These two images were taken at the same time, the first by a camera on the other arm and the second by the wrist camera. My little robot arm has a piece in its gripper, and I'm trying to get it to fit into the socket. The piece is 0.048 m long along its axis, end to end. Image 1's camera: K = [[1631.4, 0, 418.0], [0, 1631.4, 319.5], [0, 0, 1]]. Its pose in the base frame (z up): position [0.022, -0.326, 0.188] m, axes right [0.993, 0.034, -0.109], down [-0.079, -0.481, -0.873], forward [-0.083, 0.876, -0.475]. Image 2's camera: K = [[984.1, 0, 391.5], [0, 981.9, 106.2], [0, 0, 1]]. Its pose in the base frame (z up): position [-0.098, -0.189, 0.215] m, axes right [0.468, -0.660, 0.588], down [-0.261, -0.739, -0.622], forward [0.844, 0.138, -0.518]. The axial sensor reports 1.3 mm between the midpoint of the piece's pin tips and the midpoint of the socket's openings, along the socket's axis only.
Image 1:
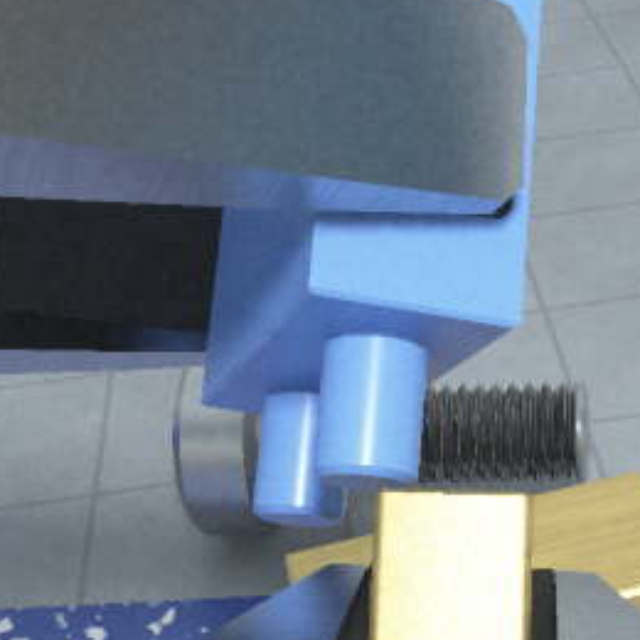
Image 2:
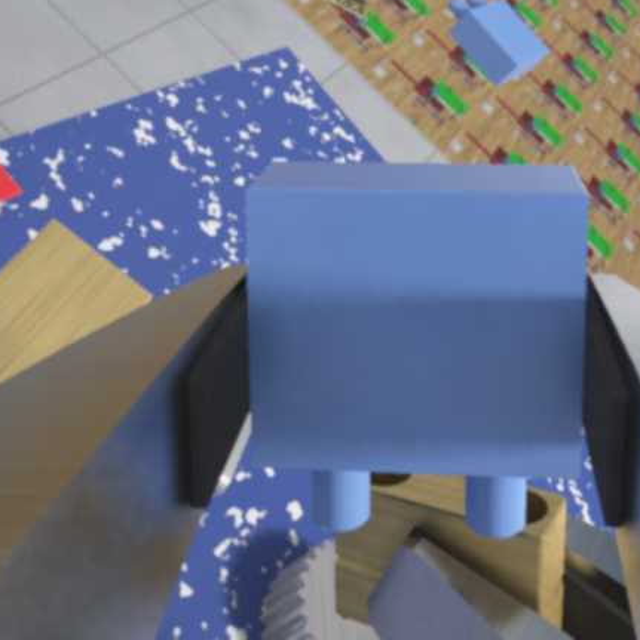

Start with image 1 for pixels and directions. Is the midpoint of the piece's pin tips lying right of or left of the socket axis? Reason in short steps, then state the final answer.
Tip at (328, 502), socket at (462, 522)
Gap along the axis ≈ 1.3 mm
Pushed straight in, it lands at (327, 518)
Its miss has a component of 134.6 px left
Scale that way ≈ 12.15 px/mm
Offset = 134.6 / 12.15 = 11.1 mm
Answer: left
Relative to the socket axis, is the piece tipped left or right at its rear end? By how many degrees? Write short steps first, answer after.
Tip at (328, 502)
20 mm back along its center line: (350, 273)
If it were straight, that would be at (341, 272)
The difference has a component of 8.7 px right
At about 11.61 px/mm, that's 8.7 / 11.61 = 0.7 mm
Its rear end leans asin(0.7 / 20) = 2° that way, so its tip points left
Answer: right, 2 deg
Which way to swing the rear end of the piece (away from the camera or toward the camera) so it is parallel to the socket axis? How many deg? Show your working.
Tip at (328, 502)
20 mm back along its center line: (350, 273)
If it were straight, that would be at (341, 272)
The difference has a component of 1.1 px away from the camera
At about 3.42 px/mm, that's 1.1 / 3.42 = 0.3 mm
Its rear end leans asin(0.3 / 20) = 1° that way, so its tip points toward the camera
Answer: toward, 1 deg
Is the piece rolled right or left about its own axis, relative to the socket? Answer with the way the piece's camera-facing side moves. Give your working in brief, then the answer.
Across its tip, its midline runs from (282, 496) to (373, 508)
Matched to the socket, that would run from (281, 499) to (375, 505)
So it's rolled about 22° right
Answer: right
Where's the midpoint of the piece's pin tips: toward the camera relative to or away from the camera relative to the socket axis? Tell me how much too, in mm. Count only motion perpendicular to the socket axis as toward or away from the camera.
away, 0.9 mm
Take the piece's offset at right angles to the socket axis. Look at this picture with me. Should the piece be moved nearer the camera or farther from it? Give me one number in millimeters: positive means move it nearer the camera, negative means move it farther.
+0.9 mm
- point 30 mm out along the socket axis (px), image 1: (473, 179)
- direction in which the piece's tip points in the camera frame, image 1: [-0.08, 0.96, -0.28]
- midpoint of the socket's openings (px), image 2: (448, 487)
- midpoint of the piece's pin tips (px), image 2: (416, 520)
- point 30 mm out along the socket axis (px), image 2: (450, 295)
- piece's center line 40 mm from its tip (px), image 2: (417, 237)
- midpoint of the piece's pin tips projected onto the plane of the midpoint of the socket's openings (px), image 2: (416, 528)
